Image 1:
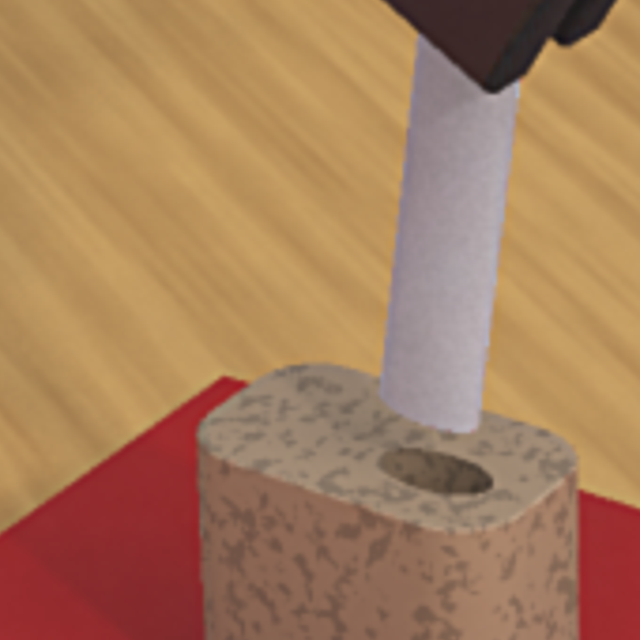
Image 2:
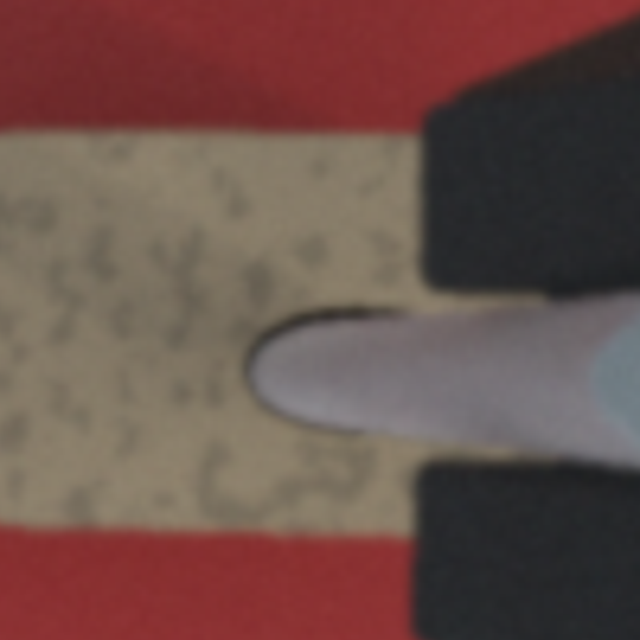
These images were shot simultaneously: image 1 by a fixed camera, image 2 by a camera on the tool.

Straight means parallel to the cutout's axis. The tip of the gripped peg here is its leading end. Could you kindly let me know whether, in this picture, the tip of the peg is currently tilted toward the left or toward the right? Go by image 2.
The tip is tilted toward the left.
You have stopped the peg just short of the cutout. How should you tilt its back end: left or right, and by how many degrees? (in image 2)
Left, 6°
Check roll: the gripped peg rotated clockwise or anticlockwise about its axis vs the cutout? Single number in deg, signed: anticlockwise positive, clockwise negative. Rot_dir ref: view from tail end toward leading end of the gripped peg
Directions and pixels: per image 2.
0
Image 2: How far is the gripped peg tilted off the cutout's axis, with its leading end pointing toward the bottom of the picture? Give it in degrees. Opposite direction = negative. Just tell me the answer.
2
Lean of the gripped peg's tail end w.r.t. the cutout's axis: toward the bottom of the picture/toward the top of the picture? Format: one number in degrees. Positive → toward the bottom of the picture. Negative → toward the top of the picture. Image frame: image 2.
-2
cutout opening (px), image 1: [435, 471]
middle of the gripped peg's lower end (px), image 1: [428, 411]
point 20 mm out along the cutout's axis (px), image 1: [433, 328]
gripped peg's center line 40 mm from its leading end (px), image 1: [461, 121]
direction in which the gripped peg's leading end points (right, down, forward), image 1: [-0.06, 0.84, 0.55]
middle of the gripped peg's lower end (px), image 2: [354, 374]
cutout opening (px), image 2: [358, 370]
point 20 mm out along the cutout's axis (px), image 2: [382, 379]
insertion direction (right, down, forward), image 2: [0.08, -0.03, 1.00]
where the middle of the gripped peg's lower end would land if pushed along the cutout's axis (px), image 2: [345, 370]
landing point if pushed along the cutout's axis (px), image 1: [429, 469]
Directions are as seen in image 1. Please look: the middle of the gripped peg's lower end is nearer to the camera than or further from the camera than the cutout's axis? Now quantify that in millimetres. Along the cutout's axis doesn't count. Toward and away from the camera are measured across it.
further, 0.5 mm
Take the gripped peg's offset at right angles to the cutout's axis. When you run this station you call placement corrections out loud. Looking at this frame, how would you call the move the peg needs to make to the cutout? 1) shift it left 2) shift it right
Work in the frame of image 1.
2
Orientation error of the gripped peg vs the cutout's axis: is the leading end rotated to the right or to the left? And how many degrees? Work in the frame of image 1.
left, 6°
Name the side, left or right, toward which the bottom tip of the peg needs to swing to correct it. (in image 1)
right
